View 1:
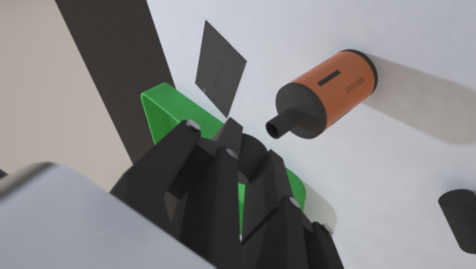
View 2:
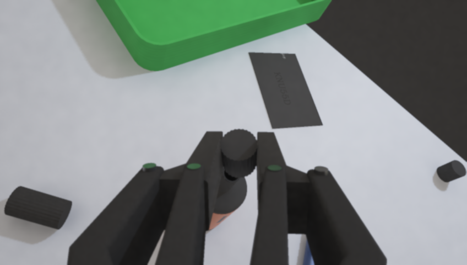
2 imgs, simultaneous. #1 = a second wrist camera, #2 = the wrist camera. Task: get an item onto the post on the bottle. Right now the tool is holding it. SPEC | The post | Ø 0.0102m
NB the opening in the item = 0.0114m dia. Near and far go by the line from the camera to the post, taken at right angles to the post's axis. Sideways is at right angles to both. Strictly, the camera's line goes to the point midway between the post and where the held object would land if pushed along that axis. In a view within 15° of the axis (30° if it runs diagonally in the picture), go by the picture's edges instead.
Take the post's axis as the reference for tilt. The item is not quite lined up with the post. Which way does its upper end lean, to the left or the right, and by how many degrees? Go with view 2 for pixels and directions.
To the left, 20°
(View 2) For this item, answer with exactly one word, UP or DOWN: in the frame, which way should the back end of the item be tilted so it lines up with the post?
DOWN
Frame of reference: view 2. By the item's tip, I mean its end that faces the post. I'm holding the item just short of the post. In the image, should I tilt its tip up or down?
Up
